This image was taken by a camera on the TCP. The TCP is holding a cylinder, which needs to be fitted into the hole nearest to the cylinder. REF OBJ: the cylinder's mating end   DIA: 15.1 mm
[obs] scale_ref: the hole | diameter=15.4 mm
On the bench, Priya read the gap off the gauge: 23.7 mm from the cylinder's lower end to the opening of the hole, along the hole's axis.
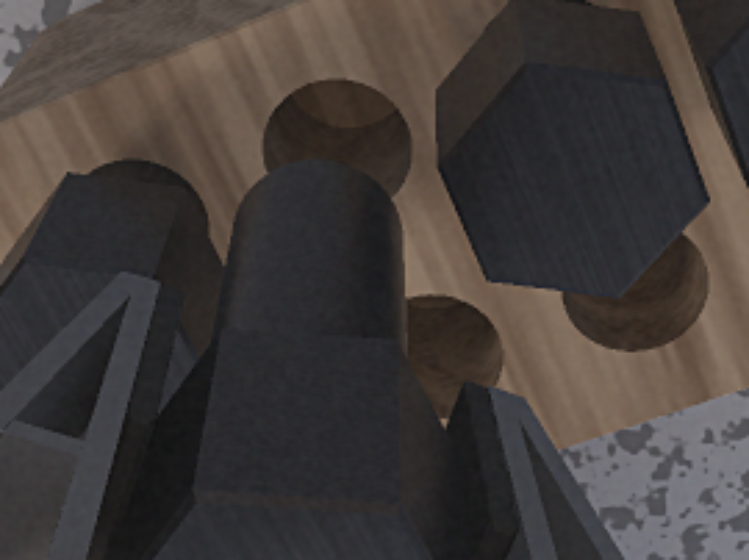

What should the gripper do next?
Move the cylinder 1 mm right and 1 mm farther from the camera. Then guide it straight in.
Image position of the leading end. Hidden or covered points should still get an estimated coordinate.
(318, 233)
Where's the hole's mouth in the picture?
(337, 150)
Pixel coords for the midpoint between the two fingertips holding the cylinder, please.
(302, 398)
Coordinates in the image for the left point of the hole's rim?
(262, 139)
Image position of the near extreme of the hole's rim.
(347, 79)
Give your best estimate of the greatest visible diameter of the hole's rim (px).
150
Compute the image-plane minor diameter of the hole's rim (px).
139
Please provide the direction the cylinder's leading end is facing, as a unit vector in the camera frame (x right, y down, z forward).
[0.03, -0.43, 0.90]
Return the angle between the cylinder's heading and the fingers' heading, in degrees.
6
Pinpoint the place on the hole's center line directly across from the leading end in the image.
(323, 248)
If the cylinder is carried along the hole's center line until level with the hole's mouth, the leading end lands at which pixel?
(332, 137)
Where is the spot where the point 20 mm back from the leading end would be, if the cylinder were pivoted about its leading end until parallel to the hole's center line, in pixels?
(302, 339)
